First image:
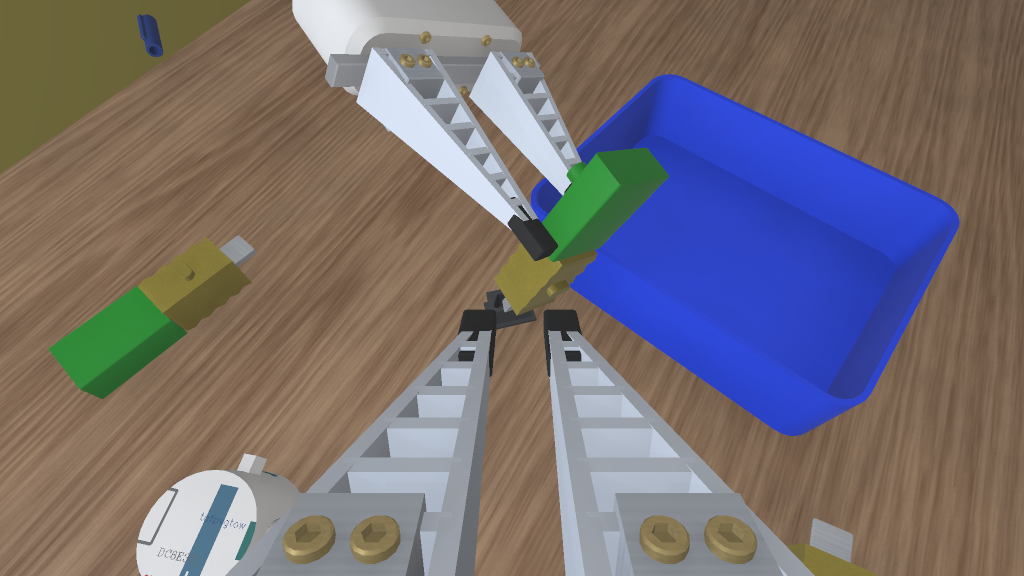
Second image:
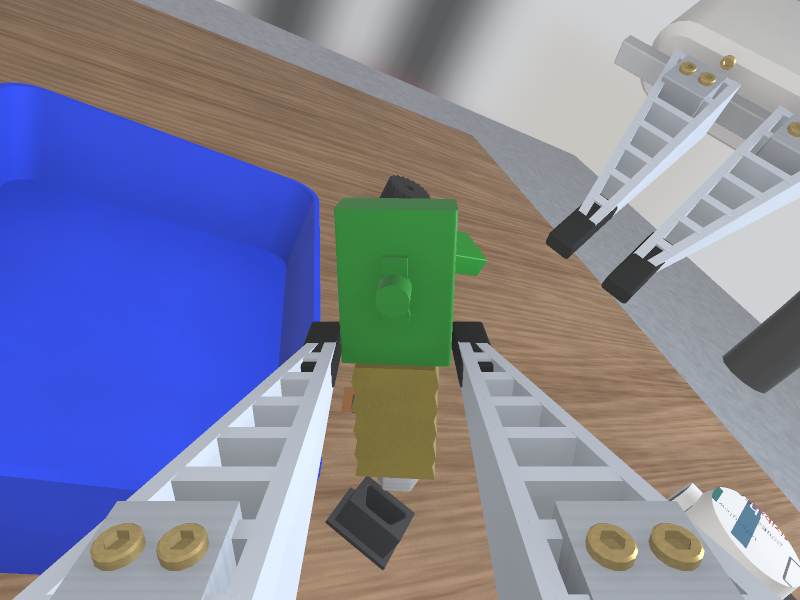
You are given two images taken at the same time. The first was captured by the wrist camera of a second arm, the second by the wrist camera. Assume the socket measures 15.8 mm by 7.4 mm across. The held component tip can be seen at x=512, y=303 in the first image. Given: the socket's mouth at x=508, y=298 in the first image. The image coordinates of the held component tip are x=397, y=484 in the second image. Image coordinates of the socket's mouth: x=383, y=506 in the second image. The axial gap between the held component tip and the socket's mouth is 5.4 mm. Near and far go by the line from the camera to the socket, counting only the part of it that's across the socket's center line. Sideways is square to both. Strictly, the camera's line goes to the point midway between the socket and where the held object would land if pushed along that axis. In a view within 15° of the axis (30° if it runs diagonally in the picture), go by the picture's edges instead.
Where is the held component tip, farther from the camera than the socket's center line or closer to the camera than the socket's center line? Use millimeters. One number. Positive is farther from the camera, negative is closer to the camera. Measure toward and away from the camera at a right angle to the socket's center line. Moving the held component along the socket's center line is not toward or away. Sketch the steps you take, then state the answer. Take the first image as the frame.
The first image: tip at x=512, y=303, socket at x=508, y=298
The second image: tip at x=397, y=484, socket at x=383, y=506
Let g be the gap along the axis, d the offset away from the first image's camera, and s the offset to the right in the first image
s ≈ 1.5 mm
In the first image it looks -2.8 mm out along the axis: 0.5 g + 0.87 d - 0.01 s = -2.8
In the second image it looks 8.3 mm out along the axis: 0.62 g - 0.79 d + 0.04 s = 8.3
Solving: g = 5.3 mm, d = -6.3 mm
So: -6.3
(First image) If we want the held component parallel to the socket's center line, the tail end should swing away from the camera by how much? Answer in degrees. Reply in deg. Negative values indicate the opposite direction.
-4
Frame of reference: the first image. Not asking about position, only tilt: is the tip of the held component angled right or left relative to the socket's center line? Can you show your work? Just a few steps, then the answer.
Tip at x=512, y=303
50 mm back along its center line: x=567, y=241
If it were straight, that would be at x=508, y=242
The difference has a component of 59.4 px right
At about 2.46 px/mm, that's 59.4 / 2.46 = 24.1 mm
Its tail end leans asin(24.1 / 50) = 29° that way, so its tip points left
So: left
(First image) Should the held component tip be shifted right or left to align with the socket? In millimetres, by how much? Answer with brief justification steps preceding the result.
Tip at x=512, y=303, socket at x=508, y=298
Gap along the axis ≈ 5.4 mm
Pushed straight in, it lands at x=512, y=308
Its miss has a component of 3.1 px right
Scale that way ≈ 2.01 px/mm
Offset = 3.1 / 2.01 = 1.5 mm
So: left, 1.5 mm
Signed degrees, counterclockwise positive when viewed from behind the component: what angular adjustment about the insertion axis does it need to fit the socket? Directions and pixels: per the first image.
-20
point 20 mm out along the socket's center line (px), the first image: x=507, y=276
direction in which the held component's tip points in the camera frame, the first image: [-0.46, 0.53, 0.71]
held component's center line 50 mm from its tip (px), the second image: x=397, y=353
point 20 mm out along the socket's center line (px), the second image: x=410, y=474
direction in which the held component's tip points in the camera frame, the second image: [0.00, 0.92, 0.40]
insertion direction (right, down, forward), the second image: [-0.44, 0.72, 0.55]
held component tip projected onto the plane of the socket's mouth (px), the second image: x=390, y=492
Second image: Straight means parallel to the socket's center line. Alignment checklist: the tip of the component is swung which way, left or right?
right
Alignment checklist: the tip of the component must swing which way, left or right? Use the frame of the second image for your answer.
left
